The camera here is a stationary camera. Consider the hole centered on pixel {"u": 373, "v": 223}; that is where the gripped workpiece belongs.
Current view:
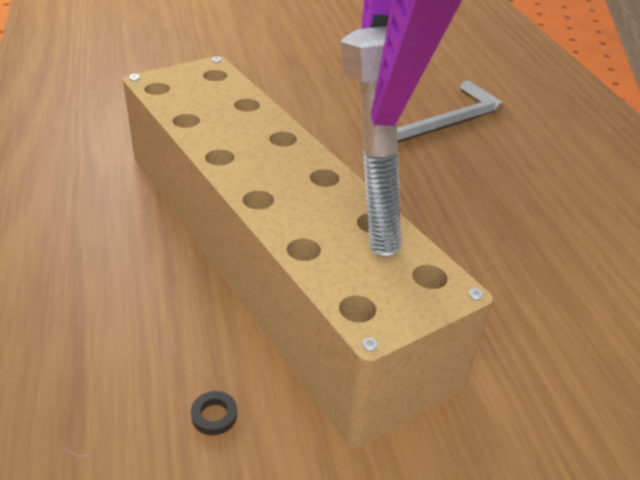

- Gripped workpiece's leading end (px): x=385, y=248
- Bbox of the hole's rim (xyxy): [356, 213, 389, 233]
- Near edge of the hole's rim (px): x=371, y=233
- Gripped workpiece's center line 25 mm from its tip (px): x=382, y=187
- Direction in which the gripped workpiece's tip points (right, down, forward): [0.09, 0.86, 0.51]
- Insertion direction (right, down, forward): [-0.05, 0.76, 0.65]
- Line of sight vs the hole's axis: 51.5°
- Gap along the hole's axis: 2.3 mm
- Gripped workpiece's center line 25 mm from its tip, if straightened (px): x=394, y=193
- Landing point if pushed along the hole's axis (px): x=385, y=252
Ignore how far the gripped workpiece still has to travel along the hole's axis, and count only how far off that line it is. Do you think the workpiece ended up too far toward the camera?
Yes
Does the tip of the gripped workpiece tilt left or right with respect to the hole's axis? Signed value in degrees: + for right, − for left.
9.8
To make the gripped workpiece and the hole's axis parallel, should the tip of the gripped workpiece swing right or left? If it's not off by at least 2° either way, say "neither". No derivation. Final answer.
Left
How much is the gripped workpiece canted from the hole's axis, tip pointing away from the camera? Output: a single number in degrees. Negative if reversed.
-8.5
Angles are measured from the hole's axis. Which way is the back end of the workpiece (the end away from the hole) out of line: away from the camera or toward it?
Away from the camera
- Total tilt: 13.0°
